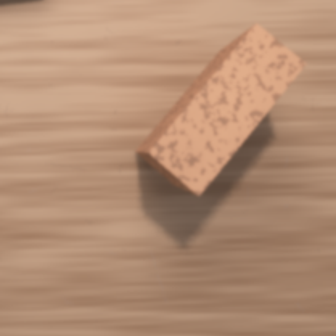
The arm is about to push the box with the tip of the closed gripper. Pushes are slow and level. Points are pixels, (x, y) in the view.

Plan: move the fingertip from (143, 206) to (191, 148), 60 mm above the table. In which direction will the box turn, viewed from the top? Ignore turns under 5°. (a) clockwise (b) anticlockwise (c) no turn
c
